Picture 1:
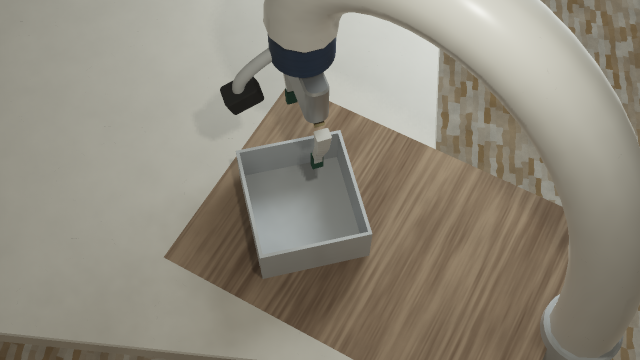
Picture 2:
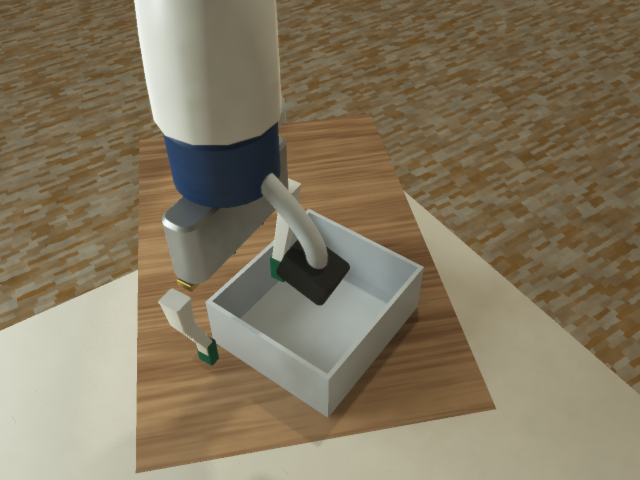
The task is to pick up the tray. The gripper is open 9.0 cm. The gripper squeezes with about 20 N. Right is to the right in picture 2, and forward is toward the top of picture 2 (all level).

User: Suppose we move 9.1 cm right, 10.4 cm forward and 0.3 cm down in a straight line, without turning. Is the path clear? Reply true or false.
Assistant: true
